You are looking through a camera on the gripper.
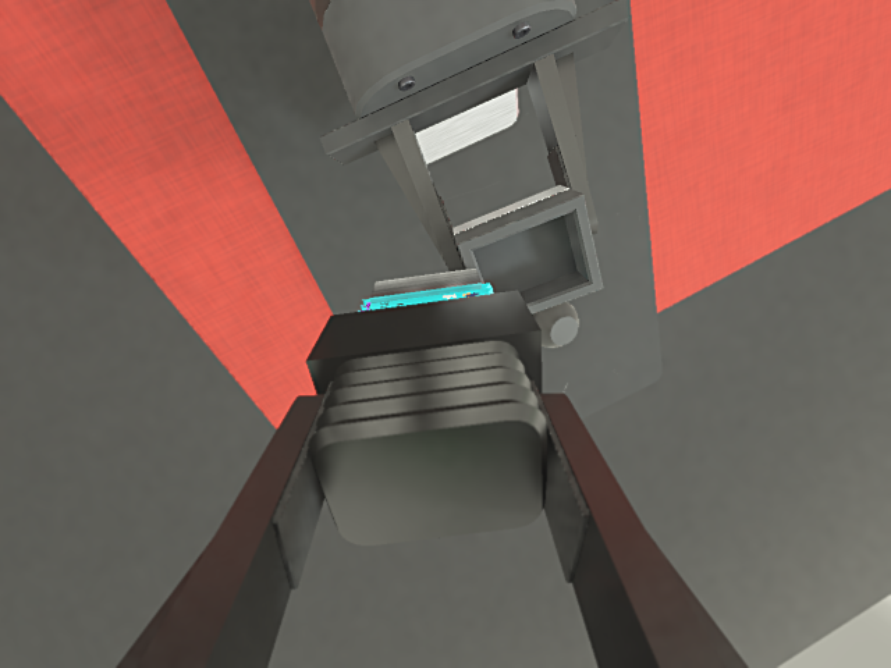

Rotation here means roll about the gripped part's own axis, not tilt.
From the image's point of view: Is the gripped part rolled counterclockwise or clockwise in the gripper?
Counterclockwise
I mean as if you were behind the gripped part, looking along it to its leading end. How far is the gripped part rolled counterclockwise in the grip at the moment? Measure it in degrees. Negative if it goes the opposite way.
8
